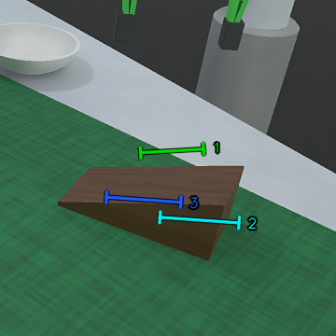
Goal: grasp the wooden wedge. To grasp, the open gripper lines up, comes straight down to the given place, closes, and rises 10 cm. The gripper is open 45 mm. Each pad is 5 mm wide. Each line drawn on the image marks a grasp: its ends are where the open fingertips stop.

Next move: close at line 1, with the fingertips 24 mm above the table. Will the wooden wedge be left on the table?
Yes.
